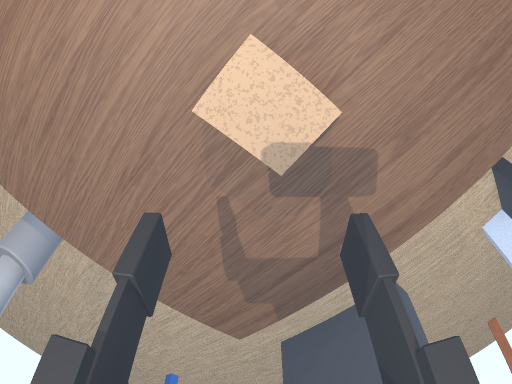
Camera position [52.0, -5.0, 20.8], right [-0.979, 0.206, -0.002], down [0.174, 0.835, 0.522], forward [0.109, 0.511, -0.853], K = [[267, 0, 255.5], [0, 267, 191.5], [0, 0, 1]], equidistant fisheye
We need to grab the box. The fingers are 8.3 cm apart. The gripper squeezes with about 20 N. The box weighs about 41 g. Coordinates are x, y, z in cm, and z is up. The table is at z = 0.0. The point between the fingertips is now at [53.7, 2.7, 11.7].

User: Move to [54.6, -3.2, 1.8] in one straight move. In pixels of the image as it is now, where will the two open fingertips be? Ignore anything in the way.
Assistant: [169, 81] and [285, 78]

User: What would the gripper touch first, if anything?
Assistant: The box

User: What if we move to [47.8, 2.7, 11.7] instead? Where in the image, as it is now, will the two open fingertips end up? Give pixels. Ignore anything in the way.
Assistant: [294, 215] and [448, 211]

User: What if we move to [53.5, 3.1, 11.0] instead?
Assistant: [177, 231] and [344, 231]

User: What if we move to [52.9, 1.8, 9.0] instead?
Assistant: [188, 186] and [346, 187]

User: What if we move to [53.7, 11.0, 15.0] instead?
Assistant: [214, 370] and [350, 365]
